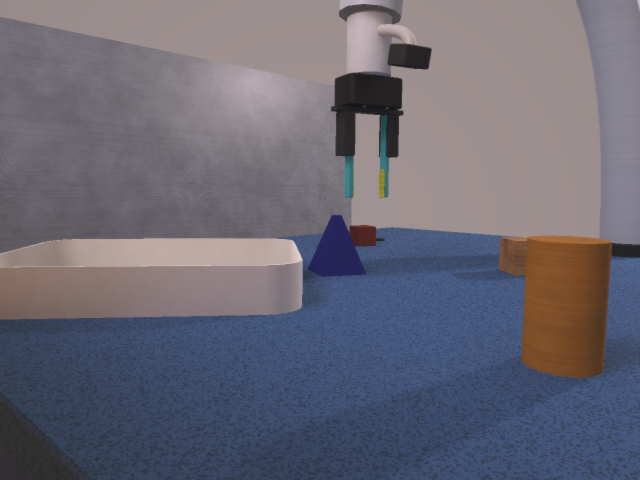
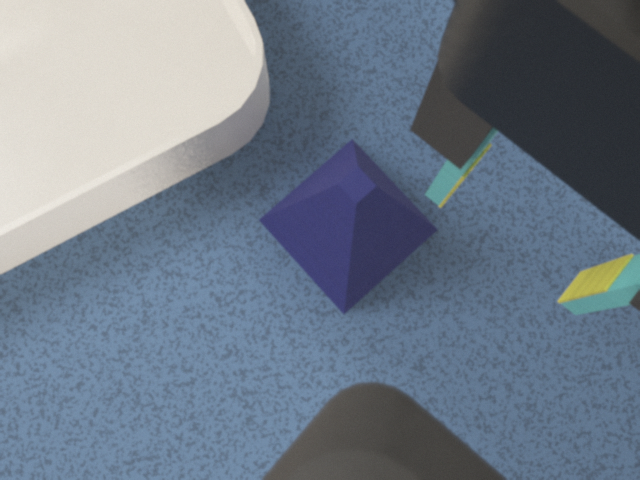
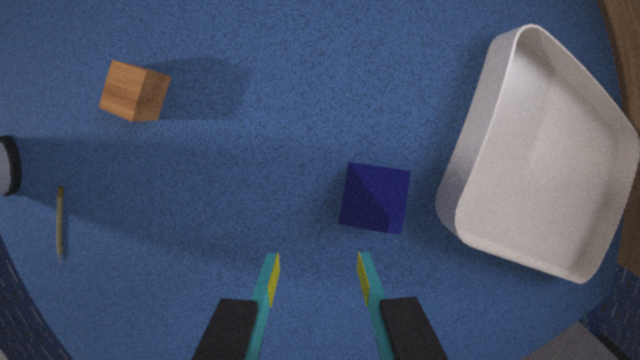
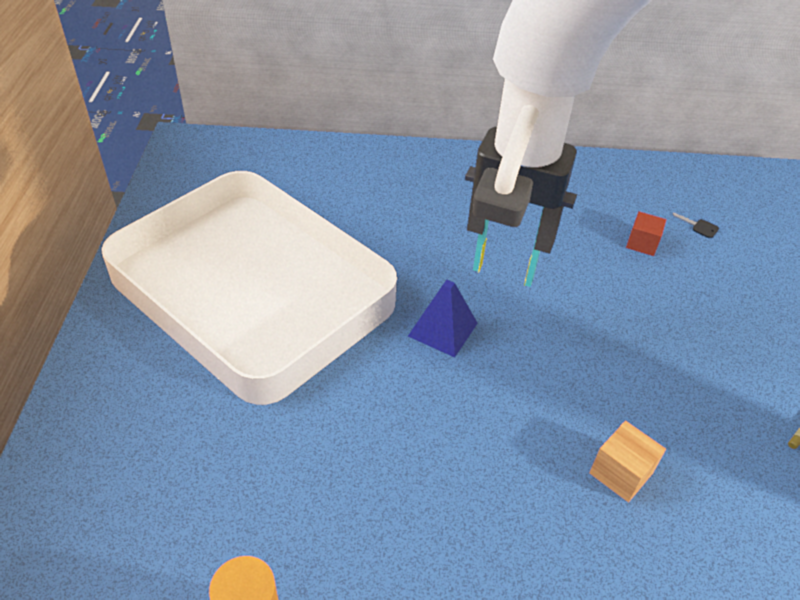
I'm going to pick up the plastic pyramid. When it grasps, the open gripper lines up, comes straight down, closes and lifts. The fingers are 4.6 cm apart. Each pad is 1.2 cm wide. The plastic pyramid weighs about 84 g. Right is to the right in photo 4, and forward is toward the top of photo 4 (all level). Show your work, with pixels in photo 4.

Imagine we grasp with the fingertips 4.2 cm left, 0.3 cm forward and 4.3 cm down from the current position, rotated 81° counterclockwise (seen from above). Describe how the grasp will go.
Open fingertips: (446, 315) and (467, 288)
Their height above the table: 4.9 cm
Way in: clear.
The fingers overlap it by 2.2 cm from their tips.
Width at the pads: 2.3 cm
Once gripped, the pads press on it about 20° from head-on.
Weight: about 84 g
Center of mass: (444, 316), 0.9 cm horizontally from the middle of where it's gripped
The pads can hold that.
Answer: It's held firmly, and lifts cleanly.
